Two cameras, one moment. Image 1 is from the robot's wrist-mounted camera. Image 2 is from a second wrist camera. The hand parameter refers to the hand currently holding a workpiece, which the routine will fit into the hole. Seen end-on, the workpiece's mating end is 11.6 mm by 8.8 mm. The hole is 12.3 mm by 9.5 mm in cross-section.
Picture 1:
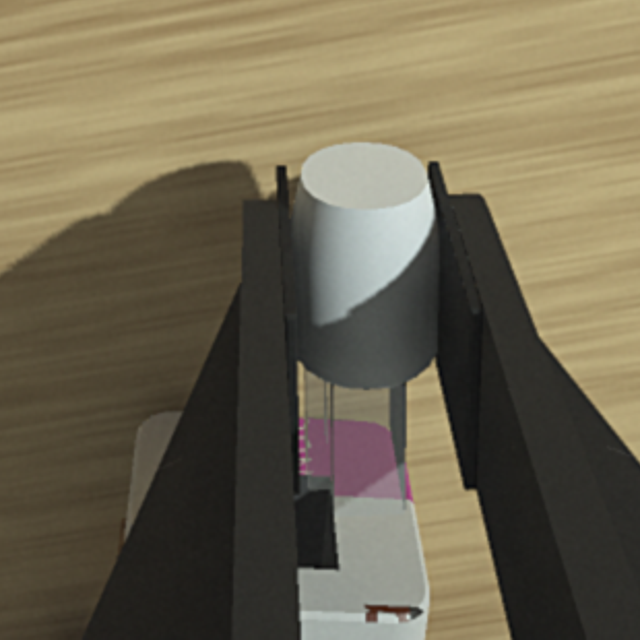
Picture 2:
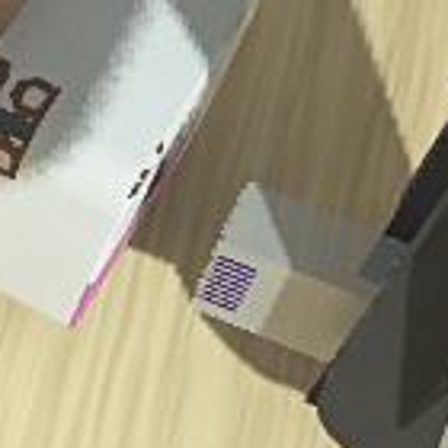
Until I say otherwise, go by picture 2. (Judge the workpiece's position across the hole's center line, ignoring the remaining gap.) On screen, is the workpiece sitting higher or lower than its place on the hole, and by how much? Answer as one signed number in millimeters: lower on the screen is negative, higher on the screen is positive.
-3.6 mm
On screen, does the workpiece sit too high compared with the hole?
No
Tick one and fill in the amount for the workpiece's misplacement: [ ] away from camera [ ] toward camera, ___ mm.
Toward camera, 4.7 mm
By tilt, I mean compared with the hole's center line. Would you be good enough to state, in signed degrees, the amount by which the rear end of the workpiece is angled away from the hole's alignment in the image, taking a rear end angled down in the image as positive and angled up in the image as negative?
-6°
